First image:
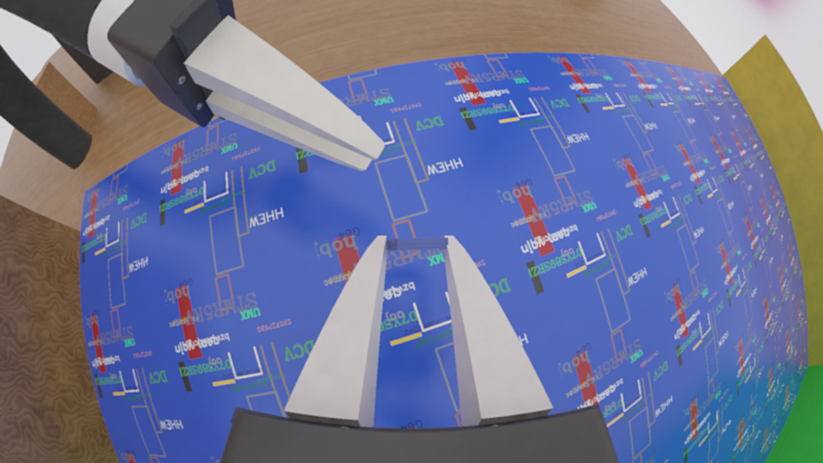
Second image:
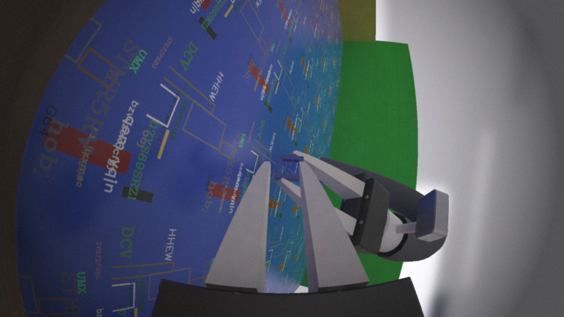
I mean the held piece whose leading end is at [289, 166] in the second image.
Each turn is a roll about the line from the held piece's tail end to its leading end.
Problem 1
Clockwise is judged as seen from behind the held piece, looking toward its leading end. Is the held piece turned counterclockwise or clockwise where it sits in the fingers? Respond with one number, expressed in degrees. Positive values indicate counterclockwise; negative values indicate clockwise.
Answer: -15
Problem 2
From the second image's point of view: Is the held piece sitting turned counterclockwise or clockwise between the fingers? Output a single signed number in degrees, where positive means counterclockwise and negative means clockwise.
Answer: 15
